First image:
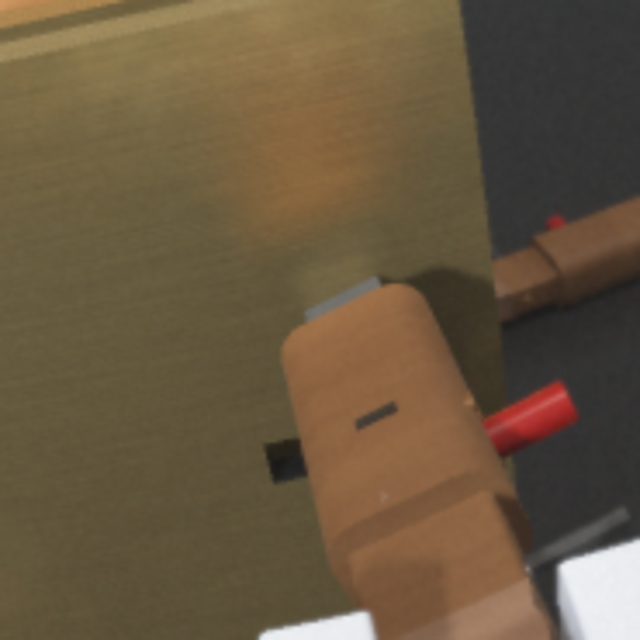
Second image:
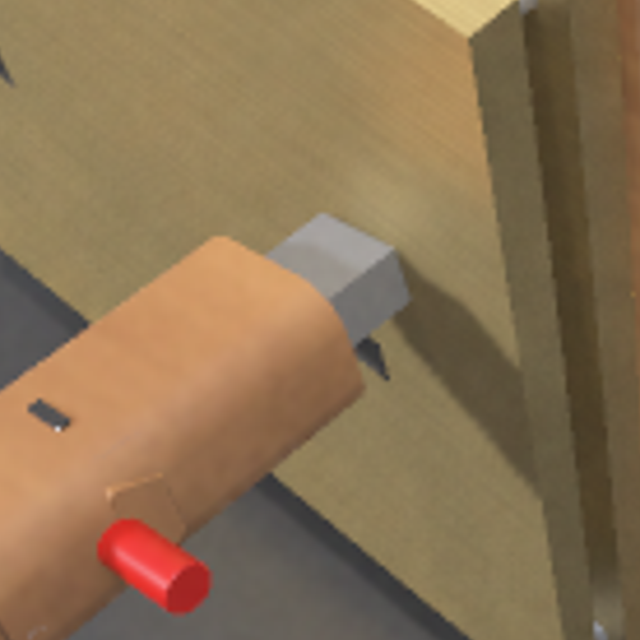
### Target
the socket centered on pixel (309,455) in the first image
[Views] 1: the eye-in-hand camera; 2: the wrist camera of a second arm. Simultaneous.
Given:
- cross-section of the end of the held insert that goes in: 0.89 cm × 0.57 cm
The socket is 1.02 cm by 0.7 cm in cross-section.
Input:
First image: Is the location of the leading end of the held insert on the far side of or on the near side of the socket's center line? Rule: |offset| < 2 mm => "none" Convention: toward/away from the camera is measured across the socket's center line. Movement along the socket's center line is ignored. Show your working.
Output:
The first image: tip at x=350, y=311, socket at x=309, y=455
The second image: tip at x=367, y=255, socket at x=347, y=335
Let g be the gap along the axis, d the offset away from the first image's camera, and s the offset to the right in the first image
s ≈ 8.7 mm
In the first image it looks -15.0 mm out along the axis: 0.68 g + 0.73 d - 0.03 s = -15.0
In the second image it looks -5.7 mm out along the axis: 0.96 g + 0.24 d - 0.15 s = -5.7
Solving: g = 0.6 mm, d = -20.8 mm
Answer: near side
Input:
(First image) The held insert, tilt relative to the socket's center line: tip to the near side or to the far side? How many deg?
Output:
6 degrees to the far side
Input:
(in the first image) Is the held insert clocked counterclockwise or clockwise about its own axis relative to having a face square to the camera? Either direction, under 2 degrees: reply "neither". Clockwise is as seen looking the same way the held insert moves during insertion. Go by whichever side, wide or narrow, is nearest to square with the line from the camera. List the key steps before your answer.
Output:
Across its tip, its midline runs from x=316, y=328 to x=384, y=294
Square to the camera, that would run from x=314, y=323 to x=386, y=298
So it's rolled about 8° counterclockwise
Answer: counterclockwise
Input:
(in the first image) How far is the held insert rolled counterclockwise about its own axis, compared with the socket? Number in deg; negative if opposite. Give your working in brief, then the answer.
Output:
Across its tip, its midline runs from x=316, y=328 to x=384, y=294
Matched to the socket, that would run from x=313, y=320 to x=387, y=302
So it's rolled about 15° counterclockwise
Answer: 15
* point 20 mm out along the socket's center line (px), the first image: x=334, y=573
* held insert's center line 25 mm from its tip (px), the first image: x=393, y=436
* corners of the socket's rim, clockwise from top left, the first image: x=263, y=444, x=347, y=426, x=354, y=466, x=273, y=484
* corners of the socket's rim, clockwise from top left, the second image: x=303, y=285, x=380, y=345, x=390, y=384, x=316, y=325
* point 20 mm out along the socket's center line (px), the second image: x=185, y=476
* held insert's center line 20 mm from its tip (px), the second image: x=182, y=398
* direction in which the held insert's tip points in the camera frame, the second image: [0.63, -0.60, 0.50]
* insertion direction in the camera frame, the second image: [0.64, -0.65, 0.41]
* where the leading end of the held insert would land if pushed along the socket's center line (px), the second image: x=373, y=251
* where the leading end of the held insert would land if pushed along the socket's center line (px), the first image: x=349, y=308
